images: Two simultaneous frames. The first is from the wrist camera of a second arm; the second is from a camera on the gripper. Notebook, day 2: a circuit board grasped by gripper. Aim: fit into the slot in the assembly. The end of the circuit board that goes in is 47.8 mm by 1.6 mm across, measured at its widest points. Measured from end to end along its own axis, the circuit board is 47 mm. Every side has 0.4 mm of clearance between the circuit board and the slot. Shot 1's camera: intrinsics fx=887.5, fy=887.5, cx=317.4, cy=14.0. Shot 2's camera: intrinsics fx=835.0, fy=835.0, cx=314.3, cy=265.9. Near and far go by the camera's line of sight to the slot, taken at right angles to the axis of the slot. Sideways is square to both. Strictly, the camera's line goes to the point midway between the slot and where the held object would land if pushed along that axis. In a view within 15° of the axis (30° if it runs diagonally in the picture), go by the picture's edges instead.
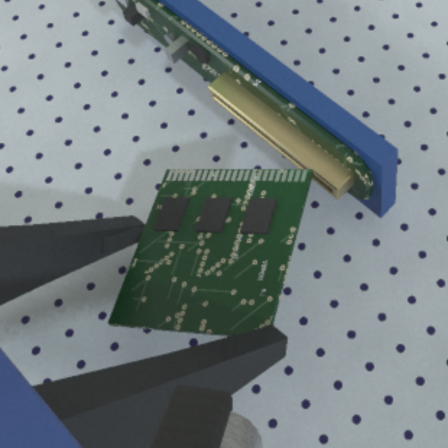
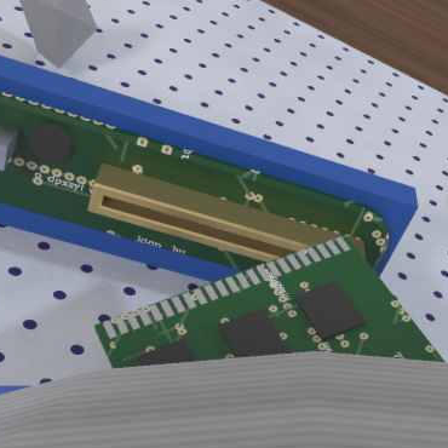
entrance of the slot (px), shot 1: (270, 141)
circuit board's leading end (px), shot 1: (237, 170)
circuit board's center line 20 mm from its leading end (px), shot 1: (216, 233)
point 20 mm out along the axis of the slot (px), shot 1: (221, 188)
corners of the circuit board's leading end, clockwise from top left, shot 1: (167, 168), (310, 168), (312, 171), (170, 171)
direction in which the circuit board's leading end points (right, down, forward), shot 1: [0.23, -0.75, 0.62]
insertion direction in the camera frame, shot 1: [0.67, -0.60, 0.43]
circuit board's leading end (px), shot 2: (226, 279)
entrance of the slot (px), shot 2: (230, 238)
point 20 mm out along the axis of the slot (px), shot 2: (220, 310)
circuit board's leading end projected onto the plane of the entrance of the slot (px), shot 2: (232, 233)
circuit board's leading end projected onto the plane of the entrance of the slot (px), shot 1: (270, 139)

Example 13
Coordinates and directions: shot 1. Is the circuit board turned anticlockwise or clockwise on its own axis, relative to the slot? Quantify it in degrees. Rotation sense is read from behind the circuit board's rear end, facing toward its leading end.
20° anticlockwise

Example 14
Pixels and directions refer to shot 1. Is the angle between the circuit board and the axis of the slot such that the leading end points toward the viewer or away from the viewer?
away

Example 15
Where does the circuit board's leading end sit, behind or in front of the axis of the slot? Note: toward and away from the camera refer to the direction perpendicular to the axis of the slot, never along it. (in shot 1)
in front

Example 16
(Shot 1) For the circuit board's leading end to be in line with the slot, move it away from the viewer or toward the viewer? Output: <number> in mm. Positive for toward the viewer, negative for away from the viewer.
-1

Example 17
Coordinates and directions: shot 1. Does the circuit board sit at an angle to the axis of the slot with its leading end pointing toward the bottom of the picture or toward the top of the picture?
up

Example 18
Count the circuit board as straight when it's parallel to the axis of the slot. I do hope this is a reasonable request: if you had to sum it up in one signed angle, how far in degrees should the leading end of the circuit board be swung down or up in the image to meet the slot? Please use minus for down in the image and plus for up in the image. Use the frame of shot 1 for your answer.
-25°

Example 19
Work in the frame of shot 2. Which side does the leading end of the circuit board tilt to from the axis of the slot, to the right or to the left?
left

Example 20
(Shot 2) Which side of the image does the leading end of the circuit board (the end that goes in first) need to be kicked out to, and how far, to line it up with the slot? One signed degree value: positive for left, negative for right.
-29°
